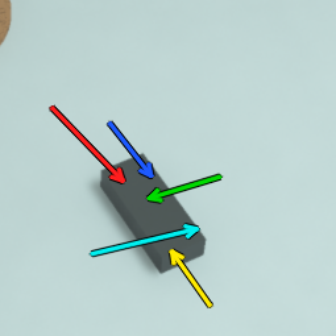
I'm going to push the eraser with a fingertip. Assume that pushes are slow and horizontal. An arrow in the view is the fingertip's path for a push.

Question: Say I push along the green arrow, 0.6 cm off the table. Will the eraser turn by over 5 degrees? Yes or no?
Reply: Yes
